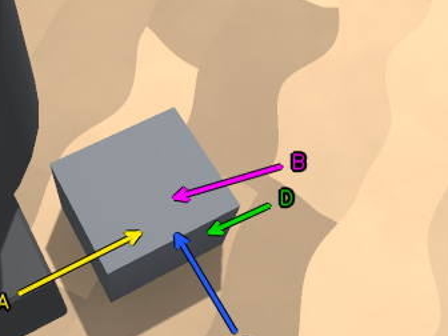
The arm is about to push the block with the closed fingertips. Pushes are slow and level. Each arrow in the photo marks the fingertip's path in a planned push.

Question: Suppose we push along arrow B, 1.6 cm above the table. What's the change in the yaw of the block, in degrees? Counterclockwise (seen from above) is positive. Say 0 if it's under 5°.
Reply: 0
